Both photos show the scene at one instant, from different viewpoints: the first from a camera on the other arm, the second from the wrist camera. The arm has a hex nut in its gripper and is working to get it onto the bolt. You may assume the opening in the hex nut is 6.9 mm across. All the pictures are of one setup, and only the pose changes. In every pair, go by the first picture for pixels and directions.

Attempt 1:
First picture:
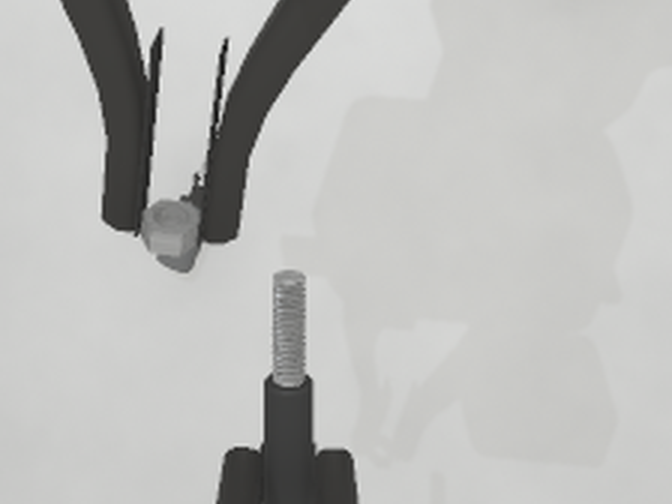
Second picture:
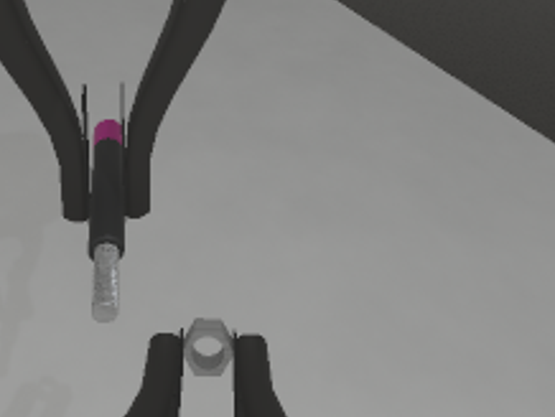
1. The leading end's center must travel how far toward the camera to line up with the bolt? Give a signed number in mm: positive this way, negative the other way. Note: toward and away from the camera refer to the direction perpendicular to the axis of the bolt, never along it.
6.6
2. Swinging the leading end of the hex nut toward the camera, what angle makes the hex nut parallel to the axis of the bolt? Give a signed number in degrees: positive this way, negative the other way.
20
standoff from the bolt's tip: 4.9 mm

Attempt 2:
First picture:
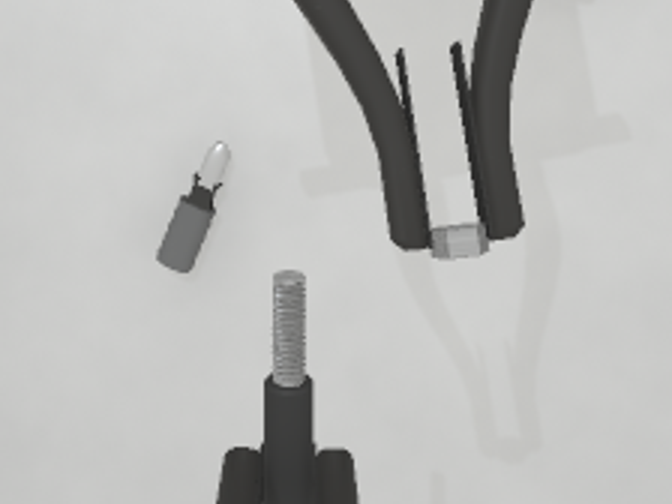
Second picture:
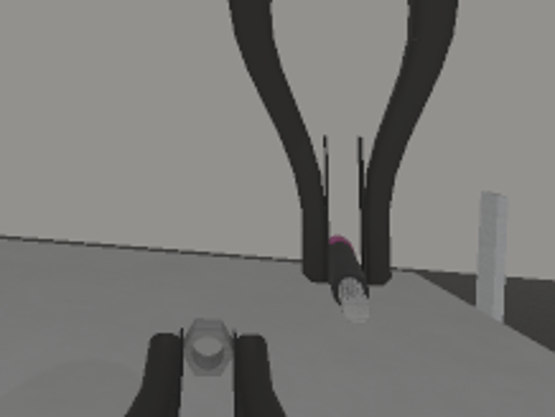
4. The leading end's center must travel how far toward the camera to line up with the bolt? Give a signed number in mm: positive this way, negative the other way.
10.5
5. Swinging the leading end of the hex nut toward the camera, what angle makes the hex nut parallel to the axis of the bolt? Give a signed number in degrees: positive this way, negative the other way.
-12
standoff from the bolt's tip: 1.5 mm

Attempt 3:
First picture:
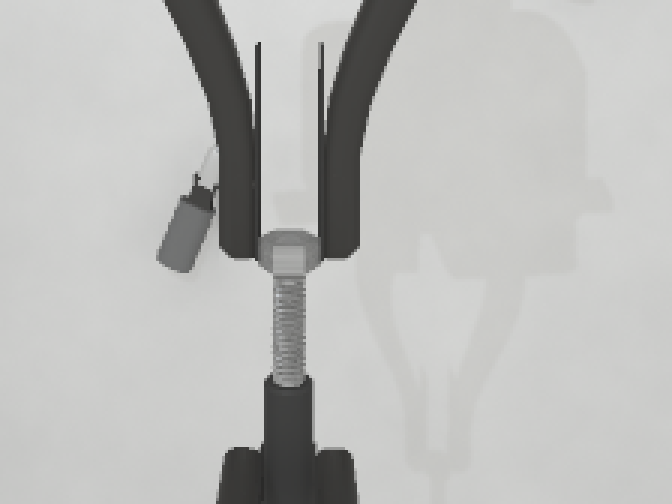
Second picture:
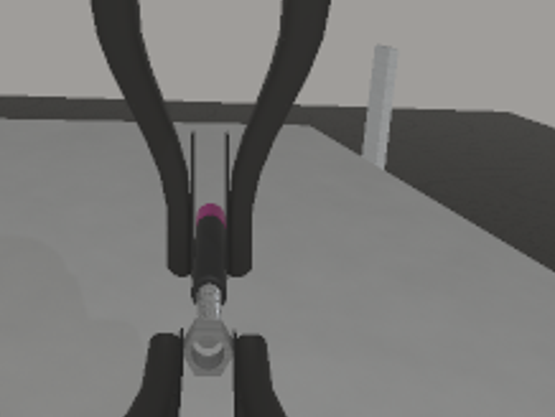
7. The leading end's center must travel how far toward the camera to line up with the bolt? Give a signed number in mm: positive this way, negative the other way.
0.0
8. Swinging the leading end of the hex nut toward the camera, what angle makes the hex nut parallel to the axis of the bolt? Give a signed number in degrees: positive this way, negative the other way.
0
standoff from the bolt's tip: 1.6 mm
